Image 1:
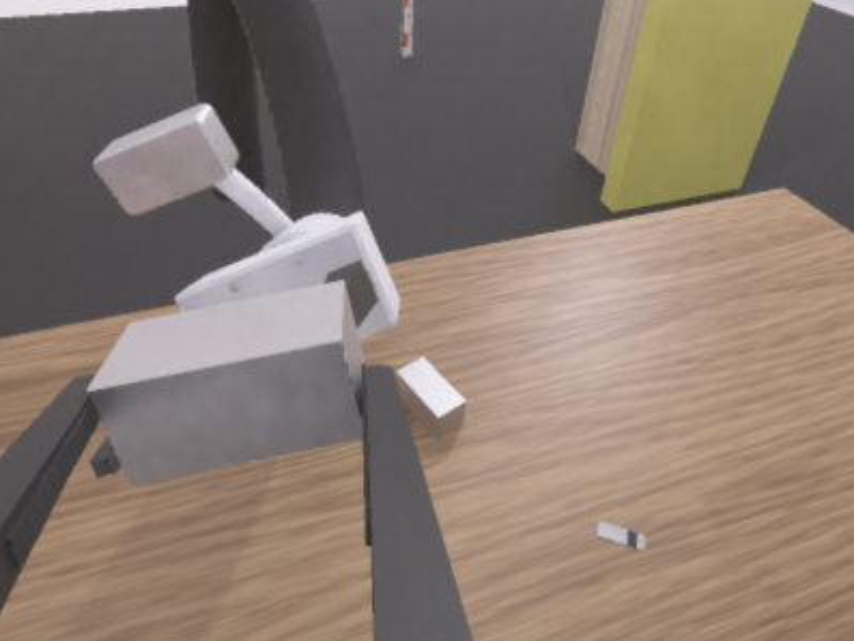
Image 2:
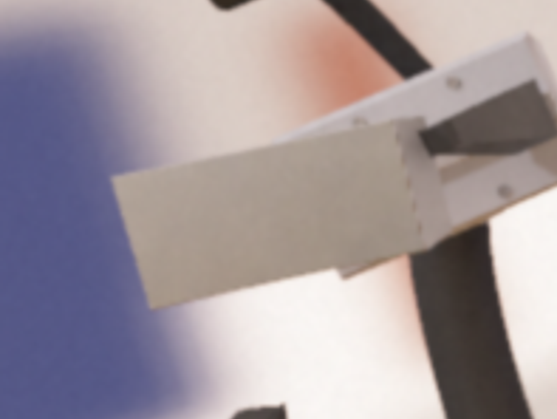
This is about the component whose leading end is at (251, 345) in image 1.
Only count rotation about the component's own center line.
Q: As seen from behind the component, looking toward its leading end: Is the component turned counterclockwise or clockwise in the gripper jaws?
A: Counterclockwise
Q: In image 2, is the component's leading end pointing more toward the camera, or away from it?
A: Toward
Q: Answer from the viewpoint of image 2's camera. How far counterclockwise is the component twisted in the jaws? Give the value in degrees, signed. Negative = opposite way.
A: -12
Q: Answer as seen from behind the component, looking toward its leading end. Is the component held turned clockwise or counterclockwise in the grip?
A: Counterclockwise
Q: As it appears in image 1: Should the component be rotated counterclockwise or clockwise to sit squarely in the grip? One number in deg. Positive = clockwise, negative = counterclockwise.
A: 12
